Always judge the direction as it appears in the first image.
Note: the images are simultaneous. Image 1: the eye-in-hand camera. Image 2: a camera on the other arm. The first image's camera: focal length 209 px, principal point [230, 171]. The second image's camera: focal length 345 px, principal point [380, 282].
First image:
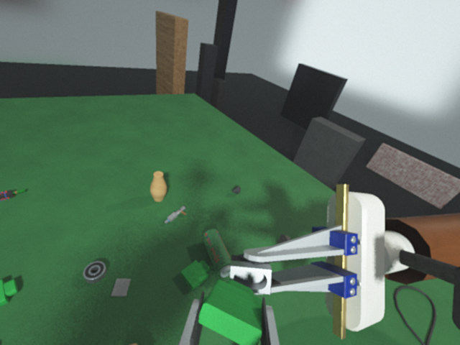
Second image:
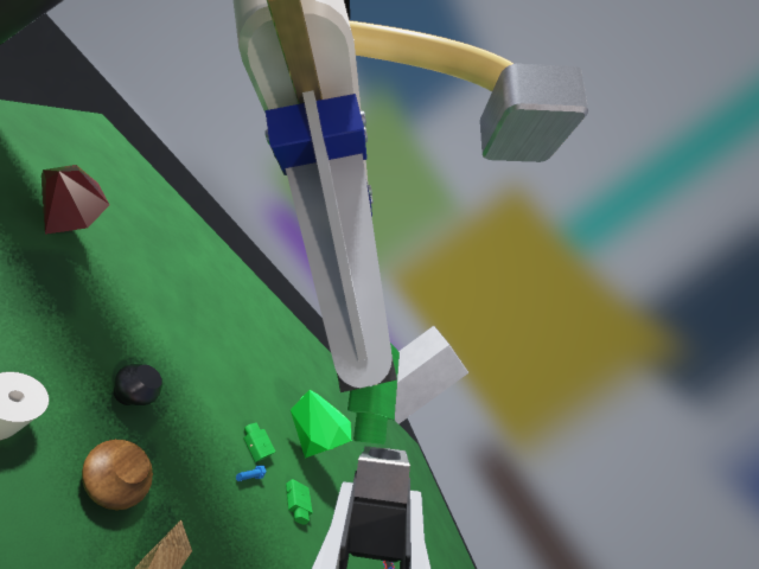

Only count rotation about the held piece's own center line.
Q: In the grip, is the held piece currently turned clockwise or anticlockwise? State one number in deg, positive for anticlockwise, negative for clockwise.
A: -16

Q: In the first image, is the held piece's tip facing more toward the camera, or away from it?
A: Away
